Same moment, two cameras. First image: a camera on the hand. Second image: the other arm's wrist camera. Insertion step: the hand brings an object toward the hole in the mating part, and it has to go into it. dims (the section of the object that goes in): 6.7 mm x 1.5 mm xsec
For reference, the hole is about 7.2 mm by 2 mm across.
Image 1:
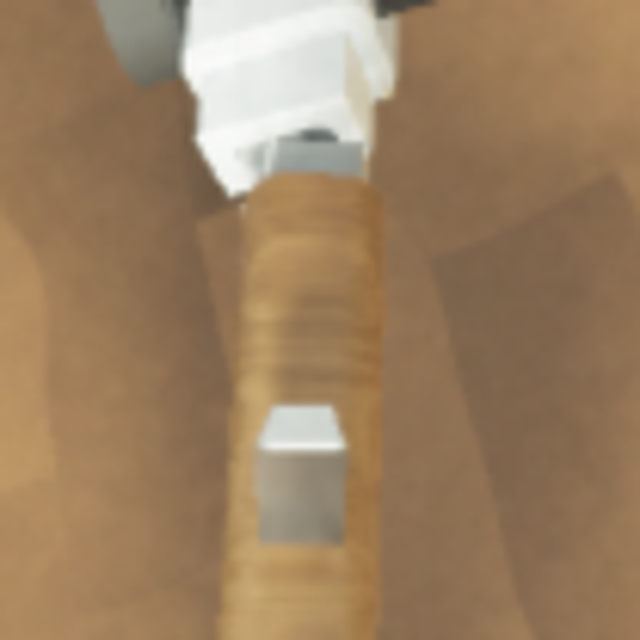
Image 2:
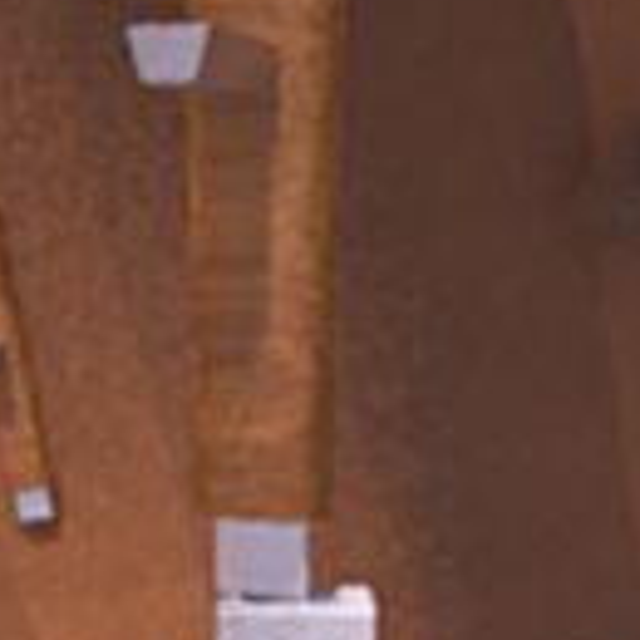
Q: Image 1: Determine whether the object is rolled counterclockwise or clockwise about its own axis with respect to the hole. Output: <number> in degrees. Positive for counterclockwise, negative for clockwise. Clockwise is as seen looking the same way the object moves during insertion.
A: -22
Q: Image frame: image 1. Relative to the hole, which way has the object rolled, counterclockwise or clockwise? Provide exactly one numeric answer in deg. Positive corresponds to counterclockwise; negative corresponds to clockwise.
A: -22
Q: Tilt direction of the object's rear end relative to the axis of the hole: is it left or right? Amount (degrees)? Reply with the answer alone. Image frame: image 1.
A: Right, 1°
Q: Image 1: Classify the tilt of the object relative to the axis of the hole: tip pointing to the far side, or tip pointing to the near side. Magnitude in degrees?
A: Near side, 4°
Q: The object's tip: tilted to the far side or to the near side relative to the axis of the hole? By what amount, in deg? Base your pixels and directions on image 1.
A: Near side, 4°
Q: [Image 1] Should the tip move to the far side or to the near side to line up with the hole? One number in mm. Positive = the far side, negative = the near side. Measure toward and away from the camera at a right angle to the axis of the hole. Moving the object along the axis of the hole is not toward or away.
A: +0.6
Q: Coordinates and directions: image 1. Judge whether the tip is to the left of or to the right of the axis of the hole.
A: Right
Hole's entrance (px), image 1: (284, 150)
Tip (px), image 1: (317, 148)
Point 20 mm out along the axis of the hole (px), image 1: (268, 381)
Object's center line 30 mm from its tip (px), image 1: (302, 529)
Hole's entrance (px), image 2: (295, 597)
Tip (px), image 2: (261, 593)
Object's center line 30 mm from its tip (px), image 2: (264, 113)
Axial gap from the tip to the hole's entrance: 0.2 mm
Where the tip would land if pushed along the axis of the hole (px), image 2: (261, 596)
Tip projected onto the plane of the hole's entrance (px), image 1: (317, 145)
